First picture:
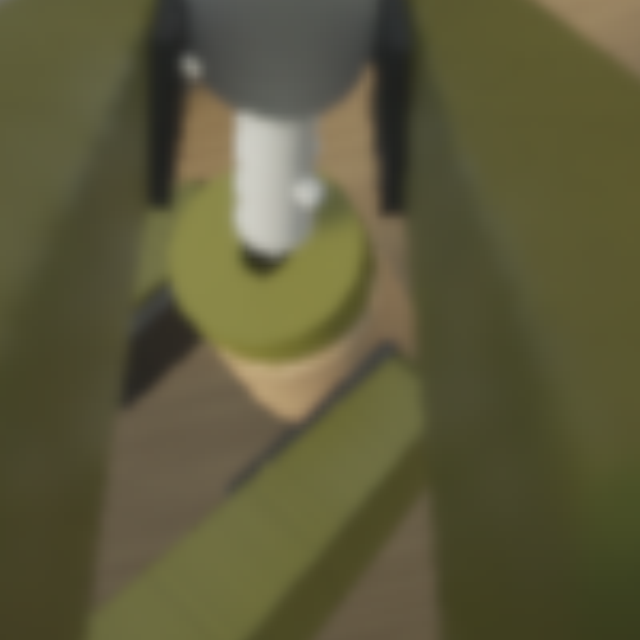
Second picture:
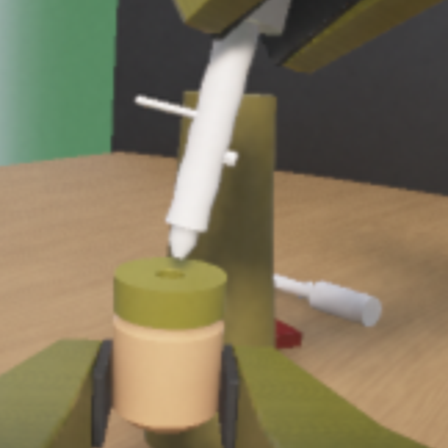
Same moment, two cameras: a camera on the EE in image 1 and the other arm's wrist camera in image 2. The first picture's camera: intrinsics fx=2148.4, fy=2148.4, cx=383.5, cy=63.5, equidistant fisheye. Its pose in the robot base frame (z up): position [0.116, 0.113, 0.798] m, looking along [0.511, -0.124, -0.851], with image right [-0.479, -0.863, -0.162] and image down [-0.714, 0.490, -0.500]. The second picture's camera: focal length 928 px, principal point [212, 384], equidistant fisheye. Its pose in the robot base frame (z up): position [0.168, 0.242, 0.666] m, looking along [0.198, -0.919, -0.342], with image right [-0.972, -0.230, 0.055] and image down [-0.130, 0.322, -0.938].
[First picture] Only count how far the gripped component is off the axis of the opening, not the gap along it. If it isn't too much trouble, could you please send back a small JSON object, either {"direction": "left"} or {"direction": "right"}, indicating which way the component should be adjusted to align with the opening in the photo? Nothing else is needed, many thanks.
{"direction": "left"}
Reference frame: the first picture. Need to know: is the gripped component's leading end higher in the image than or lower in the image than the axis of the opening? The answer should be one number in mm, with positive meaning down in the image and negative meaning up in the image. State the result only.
-0.1
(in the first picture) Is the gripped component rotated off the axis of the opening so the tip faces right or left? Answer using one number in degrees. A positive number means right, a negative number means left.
-15.6
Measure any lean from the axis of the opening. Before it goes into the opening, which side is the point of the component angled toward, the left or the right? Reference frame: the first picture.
It's angled toward the left.
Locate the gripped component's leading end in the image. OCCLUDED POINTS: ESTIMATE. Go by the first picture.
[274, 237]
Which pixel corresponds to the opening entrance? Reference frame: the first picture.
[264, 250]
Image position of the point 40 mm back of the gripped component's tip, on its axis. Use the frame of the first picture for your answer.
[281, 24]
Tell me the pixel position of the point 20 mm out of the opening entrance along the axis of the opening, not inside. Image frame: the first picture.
[198, 155]
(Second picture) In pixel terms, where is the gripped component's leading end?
[178, 257]
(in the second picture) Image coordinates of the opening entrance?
[170, 273]
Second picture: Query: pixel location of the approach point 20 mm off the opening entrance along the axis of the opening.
[177, 145]
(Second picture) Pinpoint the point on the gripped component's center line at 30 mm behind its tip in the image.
[228, 69]
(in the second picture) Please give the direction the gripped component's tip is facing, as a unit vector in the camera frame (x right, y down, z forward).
[-0.26, 0.94, 0.22]
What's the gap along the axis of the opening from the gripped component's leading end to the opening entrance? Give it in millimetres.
2.4 mm
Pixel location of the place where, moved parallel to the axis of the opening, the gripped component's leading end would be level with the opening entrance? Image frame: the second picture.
[177, 271]
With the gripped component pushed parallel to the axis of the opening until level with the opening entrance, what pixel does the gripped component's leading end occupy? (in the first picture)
[282, 248]
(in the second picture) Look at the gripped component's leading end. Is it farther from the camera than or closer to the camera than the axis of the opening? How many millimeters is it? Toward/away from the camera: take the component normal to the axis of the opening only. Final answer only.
Farther, 1.2 mm
